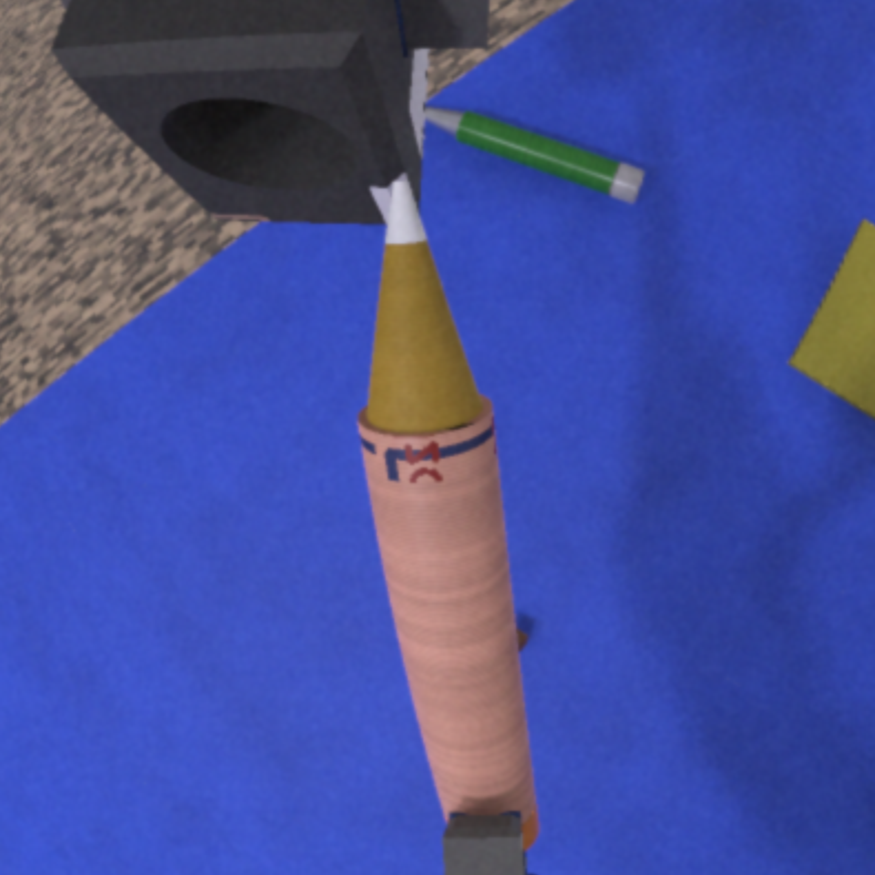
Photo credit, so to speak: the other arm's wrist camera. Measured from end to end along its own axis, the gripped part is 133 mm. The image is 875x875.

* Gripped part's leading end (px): (400,181)
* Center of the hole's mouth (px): (258,150)
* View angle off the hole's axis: 66°
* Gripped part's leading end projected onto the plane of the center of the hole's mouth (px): (401,168)

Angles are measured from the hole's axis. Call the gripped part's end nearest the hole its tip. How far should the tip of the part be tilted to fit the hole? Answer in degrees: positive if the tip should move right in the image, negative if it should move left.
+11°

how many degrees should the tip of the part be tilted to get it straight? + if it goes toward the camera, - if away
-21°

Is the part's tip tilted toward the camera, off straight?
Yes.
